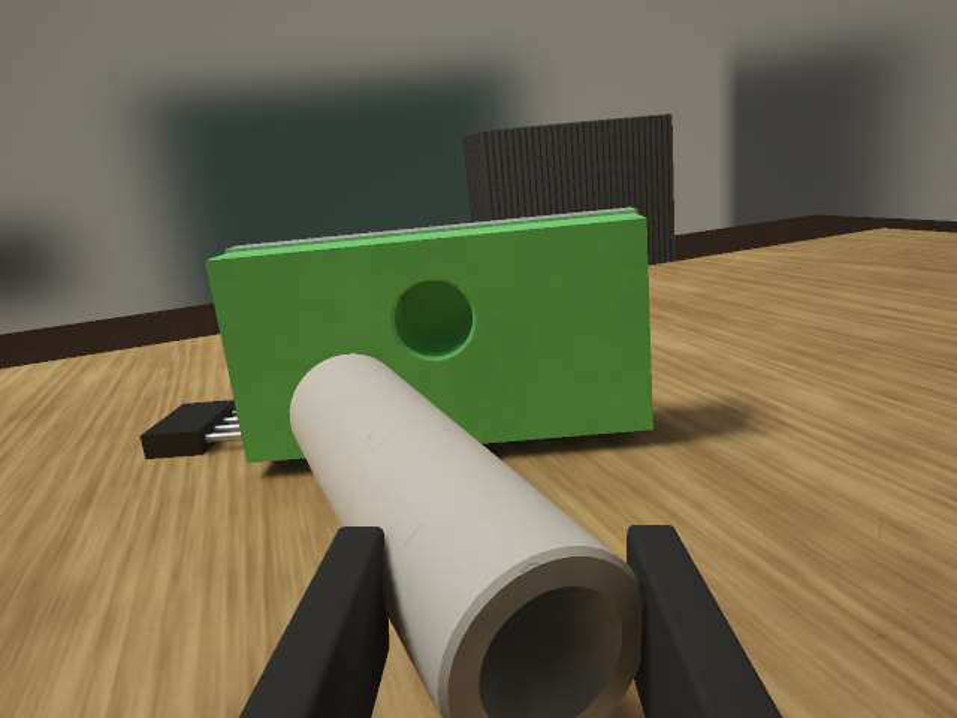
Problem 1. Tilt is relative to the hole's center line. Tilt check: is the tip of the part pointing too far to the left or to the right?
left

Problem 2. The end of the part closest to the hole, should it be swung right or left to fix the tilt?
It should be swung right.

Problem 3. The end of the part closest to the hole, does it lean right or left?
It leans left.

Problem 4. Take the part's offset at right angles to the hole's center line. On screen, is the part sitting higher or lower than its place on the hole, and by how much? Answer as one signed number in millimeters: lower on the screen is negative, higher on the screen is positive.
-2 mm

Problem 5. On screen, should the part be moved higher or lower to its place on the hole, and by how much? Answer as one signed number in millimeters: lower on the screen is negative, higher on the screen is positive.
+2 mm

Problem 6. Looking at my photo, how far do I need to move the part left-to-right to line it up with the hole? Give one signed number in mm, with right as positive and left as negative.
+10 mm
